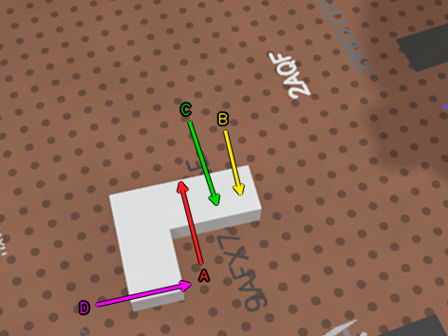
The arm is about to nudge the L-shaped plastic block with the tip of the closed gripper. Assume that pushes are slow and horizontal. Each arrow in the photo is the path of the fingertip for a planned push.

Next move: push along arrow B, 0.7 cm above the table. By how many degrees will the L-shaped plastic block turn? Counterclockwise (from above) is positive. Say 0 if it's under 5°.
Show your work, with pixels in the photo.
The push goes from [225, 131] to [240, 193].
In the photo, it goes mostly down.
The center of mass is at [175, 226].
The push's line passes right of the center of mass.
Pushing down, right of the center of mass, turns it clockwise.
Answer: -17
